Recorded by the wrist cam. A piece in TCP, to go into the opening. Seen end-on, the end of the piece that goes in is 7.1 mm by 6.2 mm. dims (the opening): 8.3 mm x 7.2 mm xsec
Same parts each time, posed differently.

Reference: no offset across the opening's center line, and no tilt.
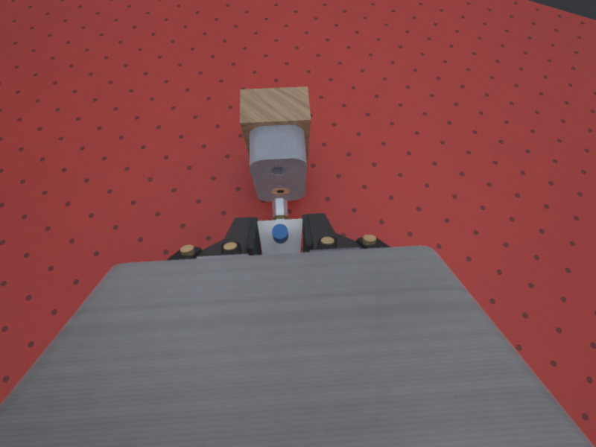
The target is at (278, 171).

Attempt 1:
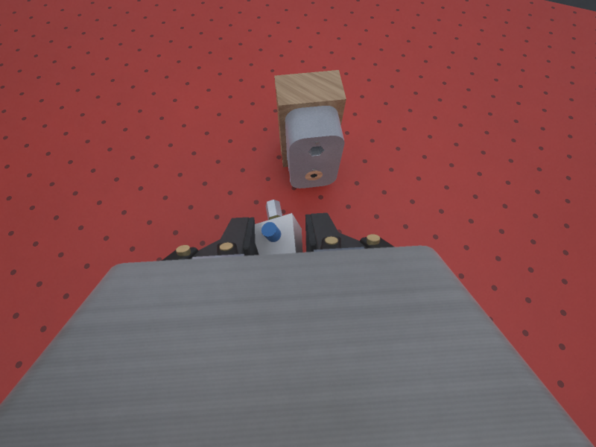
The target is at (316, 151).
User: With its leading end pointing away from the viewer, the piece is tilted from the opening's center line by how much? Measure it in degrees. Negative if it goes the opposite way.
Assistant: 3
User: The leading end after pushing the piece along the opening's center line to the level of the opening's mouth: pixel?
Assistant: (268, 161)
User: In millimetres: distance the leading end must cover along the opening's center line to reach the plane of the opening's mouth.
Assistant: 24.5 mm

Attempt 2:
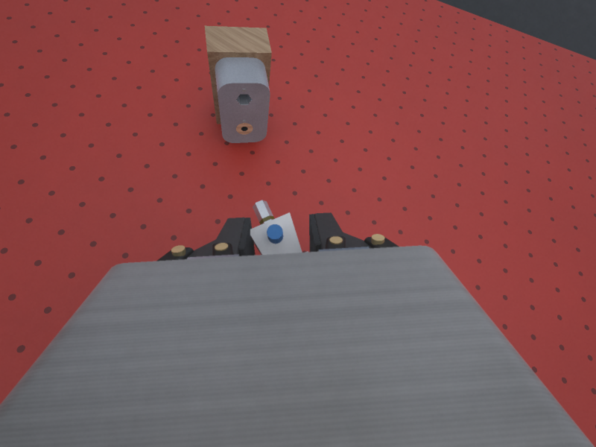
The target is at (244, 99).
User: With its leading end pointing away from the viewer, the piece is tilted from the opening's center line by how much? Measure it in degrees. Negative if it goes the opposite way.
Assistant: -3
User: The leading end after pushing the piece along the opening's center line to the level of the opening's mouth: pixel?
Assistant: (244, 103)
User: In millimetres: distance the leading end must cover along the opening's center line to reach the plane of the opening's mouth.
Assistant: 62.5 mm

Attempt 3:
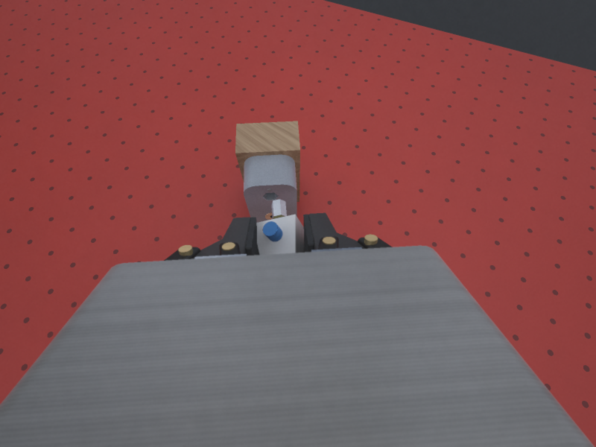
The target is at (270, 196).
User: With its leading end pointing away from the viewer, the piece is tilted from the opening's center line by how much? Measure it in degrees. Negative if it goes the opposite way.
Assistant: 0
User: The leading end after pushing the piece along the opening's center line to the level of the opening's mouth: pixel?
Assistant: (277, 185)
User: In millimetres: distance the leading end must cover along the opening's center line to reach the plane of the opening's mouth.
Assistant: 10.2 mm

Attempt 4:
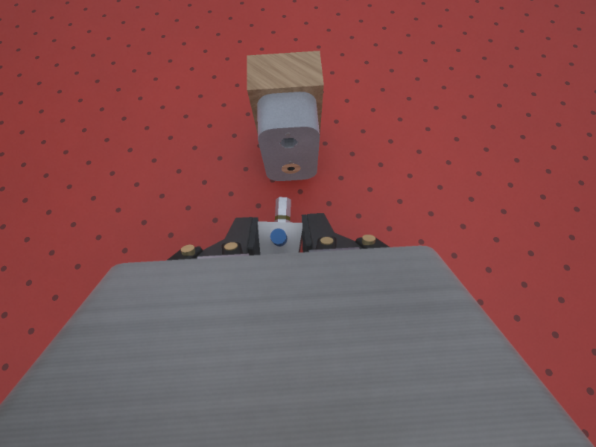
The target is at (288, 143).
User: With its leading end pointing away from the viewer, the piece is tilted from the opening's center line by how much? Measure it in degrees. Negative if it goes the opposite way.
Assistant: -8
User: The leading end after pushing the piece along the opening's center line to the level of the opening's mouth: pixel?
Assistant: (281, 157)
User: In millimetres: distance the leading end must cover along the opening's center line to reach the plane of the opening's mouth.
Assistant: 22.5 mm

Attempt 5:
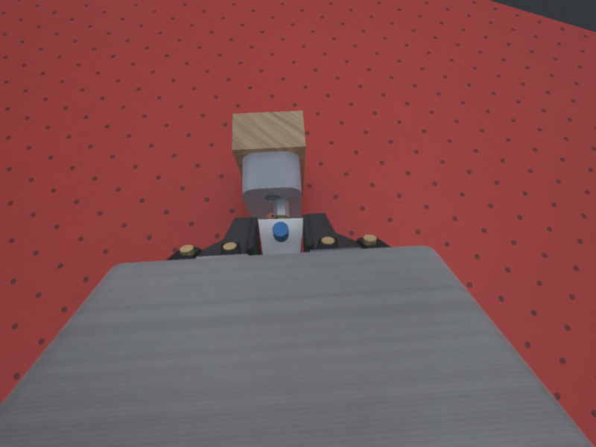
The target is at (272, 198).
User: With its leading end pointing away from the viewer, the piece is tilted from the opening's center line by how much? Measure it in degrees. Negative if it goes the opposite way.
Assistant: 4
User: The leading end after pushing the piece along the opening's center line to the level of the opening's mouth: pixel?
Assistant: (281, 198)
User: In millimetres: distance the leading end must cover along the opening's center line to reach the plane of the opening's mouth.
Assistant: 1.5 mm

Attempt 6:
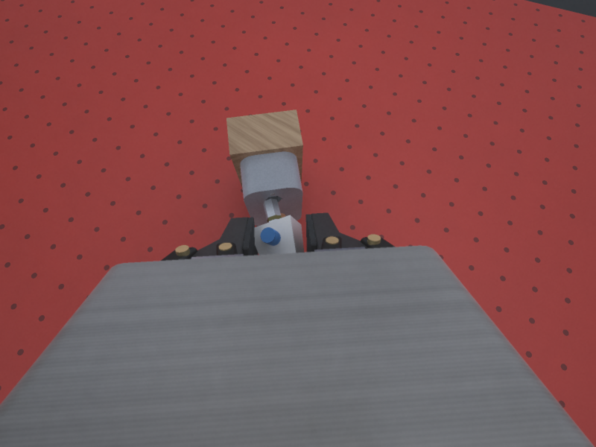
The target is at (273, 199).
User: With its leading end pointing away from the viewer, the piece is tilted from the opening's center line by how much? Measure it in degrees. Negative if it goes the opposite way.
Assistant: -1
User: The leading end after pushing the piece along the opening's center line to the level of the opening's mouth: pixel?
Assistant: (269, 200)
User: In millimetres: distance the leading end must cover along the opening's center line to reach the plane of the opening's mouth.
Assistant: 0.8 mm

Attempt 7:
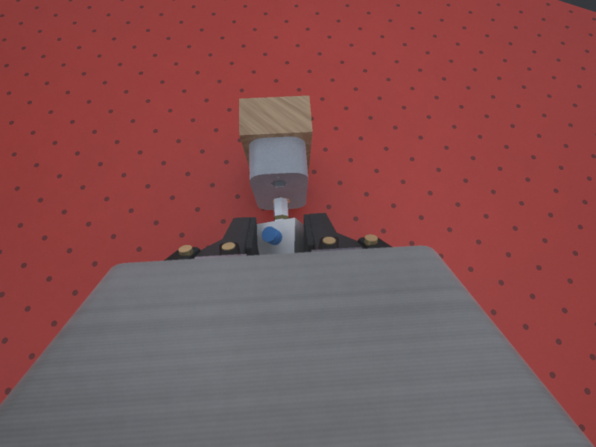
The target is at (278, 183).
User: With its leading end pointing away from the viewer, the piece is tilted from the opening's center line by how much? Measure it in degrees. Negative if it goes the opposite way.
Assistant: 0
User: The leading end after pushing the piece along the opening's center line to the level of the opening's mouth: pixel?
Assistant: (279, 183)
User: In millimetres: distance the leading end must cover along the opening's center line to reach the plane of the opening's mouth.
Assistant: 8.5 mm
